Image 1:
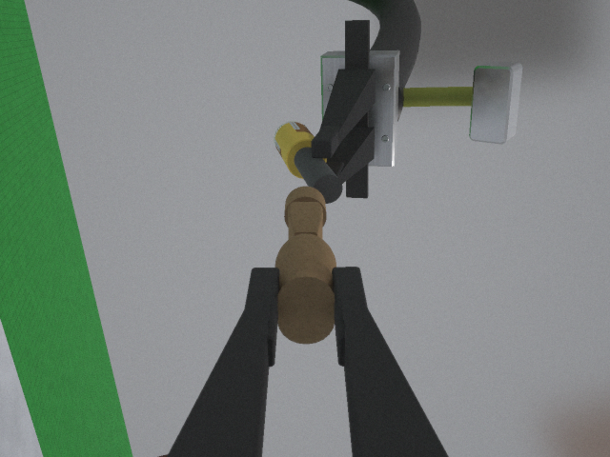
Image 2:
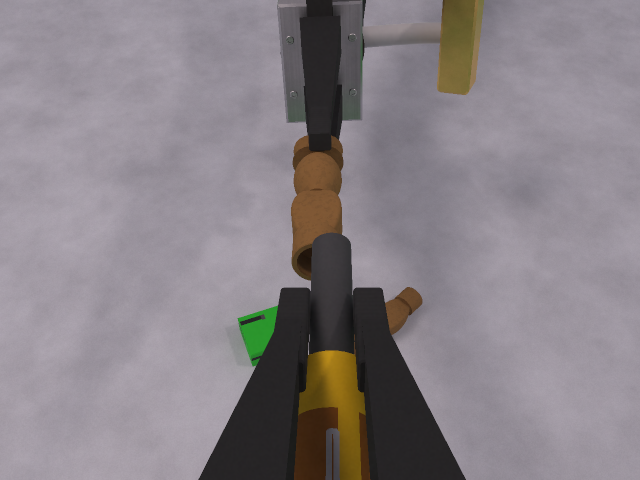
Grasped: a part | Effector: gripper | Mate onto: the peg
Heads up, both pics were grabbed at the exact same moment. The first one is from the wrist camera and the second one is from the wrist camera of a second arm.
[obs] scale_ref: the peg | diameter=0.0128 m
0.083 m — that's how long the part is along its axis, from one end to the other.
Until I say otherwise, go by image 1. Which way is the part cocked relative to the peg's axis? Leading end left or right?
right
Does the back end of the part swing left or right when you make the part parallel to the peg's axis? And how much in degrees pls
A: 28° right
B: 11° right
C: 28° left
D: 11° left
B
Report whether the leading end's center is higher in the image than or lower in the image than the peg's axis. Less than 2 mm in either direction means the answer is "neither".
lower
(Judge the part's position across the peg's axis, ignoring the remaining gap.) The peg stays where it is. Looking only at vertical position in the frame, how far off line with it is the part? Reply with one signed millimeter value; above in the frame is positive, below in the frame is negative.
-6 mm
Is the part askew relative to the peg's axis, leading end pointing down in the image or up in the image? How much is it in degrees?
1° up
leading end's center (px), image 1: (305, 204)
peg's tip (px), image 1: (327, 189)
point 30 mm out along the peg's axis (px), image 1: (346, 215)
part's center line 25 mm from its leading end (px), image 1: (305, 229)
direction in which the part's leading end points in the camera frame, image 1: [0.00, -0.41, 0.91]
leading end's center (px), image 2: (316, 262)
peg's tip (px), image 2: (331, 246)
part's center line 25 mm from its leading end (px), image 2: (316, 222)
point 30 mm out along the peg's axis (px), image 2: (331, 185)
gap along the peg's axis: 2 mm
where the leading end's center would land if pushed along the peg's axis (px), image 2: (316, 266)
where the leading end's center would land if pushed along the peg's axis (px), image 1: (304, 203)
